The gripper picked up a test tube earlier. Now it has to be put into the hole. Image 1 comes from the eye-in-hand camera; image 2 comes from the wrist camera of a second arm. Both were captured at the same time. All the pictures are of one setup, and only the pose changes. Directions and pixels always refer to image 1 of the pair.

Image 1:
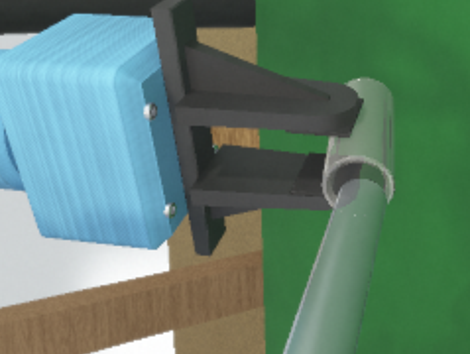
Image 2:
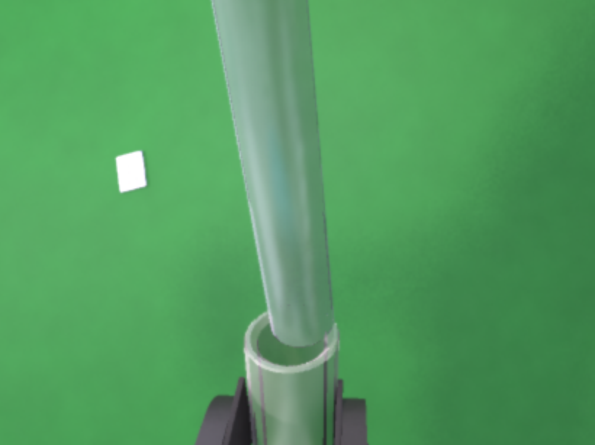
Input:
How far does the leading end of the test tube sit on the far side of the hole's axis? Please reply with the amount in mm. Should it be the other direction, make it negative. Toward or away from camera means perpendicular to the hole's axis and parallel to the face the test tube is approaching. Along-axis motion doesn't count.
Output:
2.1
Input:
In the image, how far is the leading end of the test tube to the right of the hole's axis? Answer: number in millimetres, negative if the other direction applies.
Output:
1.4
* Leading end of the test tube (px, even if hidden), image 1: (363, 198)
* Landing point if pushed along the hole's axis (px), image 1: (363, 194)

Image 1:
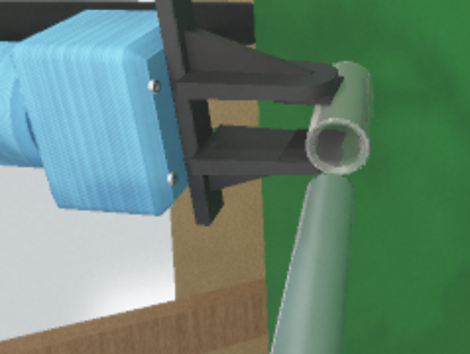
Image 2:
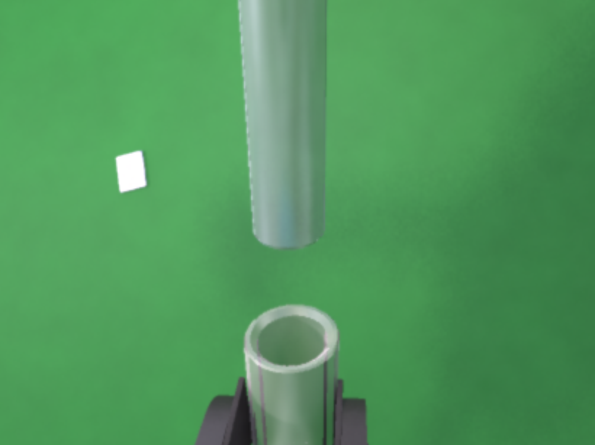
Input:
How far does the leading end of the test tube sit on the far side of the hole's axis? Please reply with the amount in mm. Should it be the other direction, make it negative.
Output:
0.0
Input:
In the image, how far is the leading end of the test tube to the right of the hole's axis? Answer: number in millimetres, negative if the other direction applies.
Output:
0.0
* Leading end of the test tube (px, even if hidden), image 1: (331, 192)
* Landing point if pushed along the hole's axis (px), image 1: (337, 148)

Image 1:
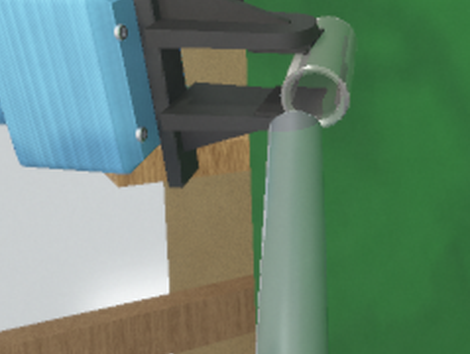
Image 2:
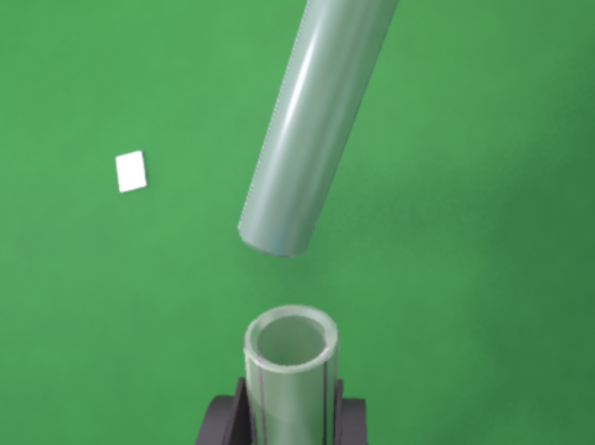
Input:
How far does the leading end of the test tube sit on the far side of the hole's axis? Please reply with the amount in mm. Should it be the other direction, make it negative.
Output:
-2.2
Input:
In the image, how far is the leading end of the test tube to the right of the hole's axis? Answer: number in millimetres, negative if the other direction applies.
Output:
-2.8
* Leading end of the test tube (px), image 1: (296, 128)
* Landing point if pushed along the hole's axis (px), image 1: (307, 89)

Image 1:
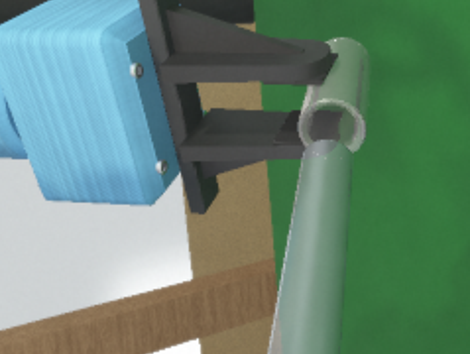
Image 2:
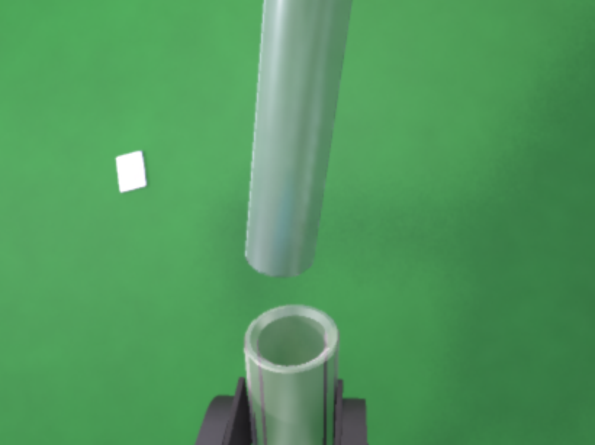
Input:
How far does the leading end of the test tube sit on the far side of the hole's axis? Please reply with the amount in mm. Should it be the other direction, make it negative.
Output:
-2.3
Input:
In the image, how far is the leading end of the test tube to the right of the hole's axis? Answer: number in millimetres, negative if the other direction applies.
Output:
0.2
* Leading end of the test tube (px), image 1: (328, 157)
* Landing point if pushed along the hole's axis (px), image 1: (333, 123)
